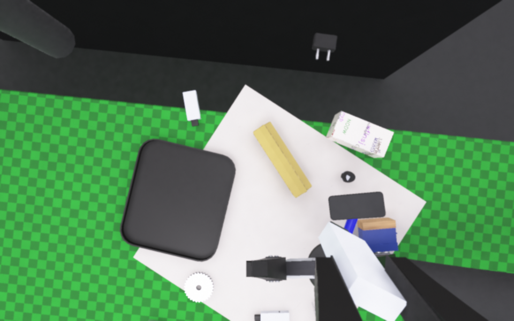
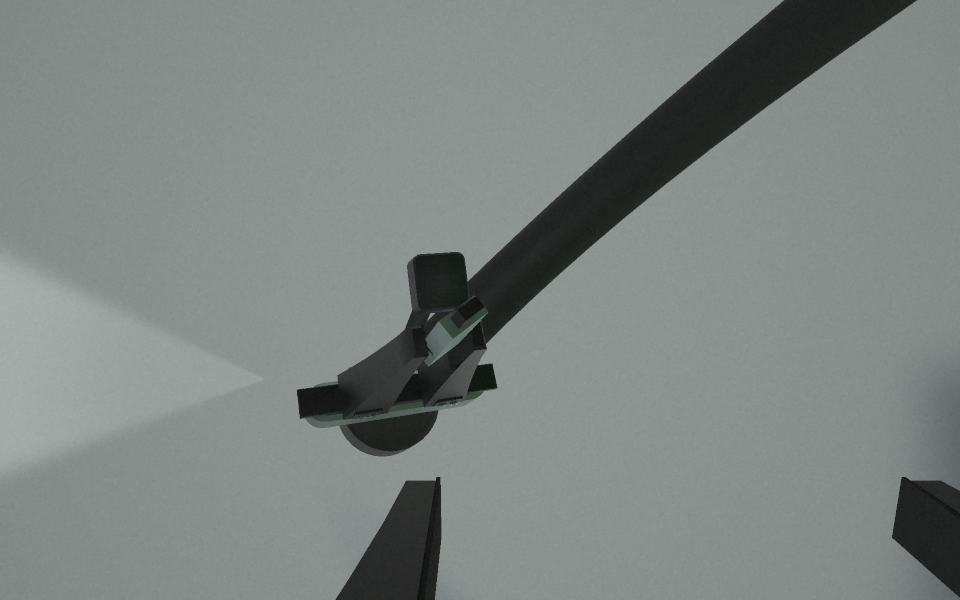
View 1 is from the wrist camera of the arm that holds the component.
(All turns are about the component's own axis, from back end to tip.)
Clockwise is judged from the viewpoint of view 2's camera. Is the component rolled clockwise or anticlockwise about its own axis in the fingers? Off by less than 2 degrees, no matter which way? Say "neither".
anticlockwise
